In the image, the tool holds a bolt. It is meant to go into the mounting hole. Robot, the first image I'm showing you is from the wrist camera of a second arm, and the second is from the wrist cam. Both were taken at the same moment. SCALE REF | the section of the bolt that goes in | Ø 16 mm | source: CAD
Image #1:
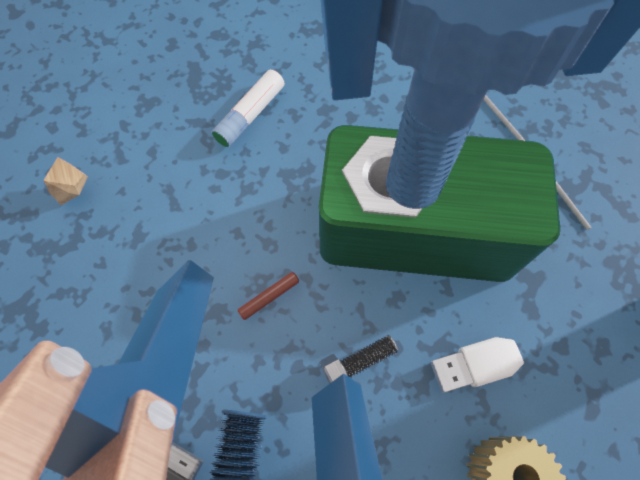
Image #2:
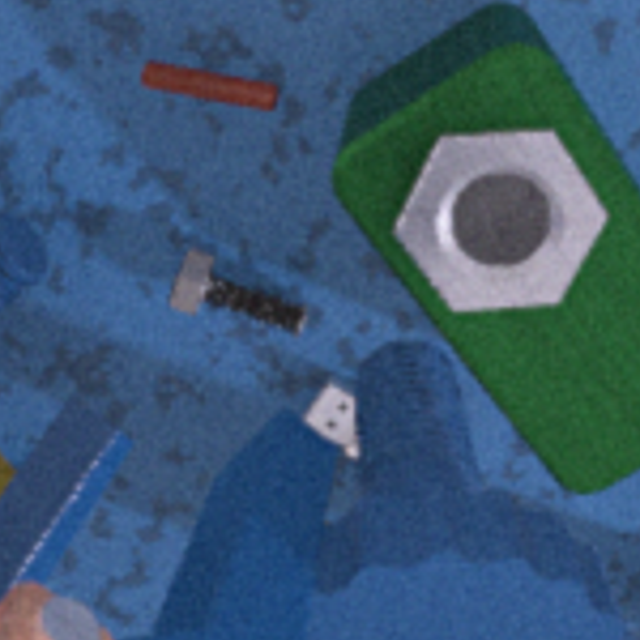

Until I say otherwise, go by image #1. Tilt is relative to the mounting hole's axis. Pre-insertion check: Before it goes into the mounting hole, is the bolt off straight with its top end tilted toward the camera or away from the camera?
Its top end is tilted 4° away from the camera.

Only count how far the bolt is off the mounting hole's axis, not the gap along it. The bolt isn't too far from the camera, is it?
No, it isn't.

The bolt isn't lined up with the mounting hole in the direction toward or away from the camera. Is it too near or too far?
Too near
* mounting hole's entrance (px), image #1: (392, 173)
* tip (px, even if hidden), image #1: (412, 186)
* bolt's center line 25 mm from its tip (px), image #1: (433, 127)
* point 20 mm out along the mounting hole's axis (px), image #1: (401, 140)
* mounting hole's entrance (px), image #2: (501, 224)
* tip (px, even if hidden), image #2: (406, 384)
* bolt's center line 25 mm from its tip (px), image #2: (416, 476)
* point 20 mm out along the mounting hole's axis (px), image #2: (509, 273)
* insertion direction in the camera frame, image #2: [-0.11, -0.46, 0.88]
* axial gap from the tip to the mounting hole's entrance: 28 mm
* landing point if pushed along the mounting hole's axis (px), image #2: (408, 302)
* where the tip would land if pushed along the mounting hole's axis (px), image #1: (398, 227)

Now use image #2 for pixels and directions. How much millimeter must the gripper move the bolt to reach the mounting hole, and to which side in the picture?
16 mm to the right
